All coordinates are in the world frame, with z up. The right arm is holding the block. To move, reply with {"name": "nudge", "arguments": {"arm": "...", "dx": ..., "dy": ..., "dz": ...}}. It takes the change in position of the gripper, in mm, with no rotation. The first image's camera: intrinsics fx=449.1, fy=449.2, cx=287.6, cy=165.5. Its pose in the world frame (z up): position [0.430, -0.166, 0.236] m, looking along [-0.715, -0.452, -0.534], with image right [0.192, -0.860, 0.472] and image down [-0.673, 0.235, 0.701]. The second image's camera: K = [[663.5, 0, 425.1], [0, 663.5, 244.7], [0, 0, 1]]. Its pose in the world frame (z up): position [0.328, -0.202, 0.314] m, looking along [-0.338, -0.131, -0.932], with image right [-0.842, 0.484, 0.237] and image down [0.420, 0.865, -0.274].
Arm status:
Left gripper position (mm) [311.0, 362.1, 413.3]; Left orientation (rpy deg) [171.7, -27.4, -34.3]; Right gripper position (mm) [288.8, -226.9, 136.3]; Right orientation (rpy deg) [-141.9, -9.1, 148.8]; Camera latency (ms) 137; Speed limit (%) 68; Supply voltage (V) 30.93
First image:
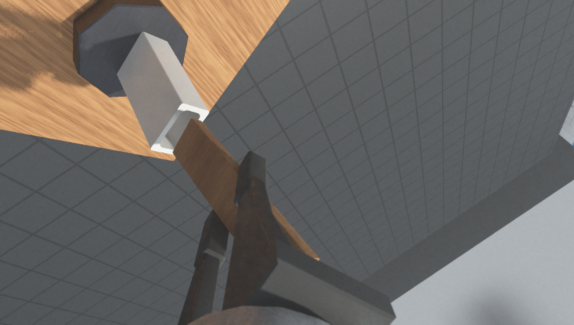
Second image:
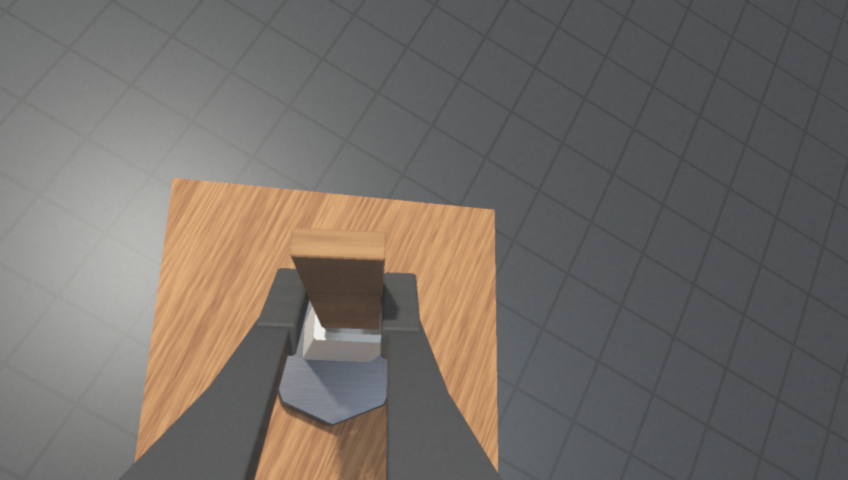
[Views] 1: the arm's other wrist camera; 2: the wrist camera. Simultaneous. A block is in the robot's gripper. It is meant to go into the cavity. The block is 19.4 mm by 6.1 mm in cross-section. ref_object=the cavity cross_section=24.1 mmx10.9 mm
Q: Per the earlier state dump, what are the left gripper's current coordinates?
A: [311.0, 362.1, 413.3]

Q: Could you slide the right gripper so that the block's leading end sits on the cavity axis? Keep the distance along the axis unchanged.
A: {"name": "nudge", "arguments": {"arm": "right", "dx": -4.1, "dy": 0.0, "dz": 0.0}}

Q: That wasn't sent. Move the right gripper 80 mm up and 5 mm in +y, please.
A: {"name": "nudge", "arguments": {"arm": "right", "dx": 0.0, "dy": 5.0, "dz": 80.0}}
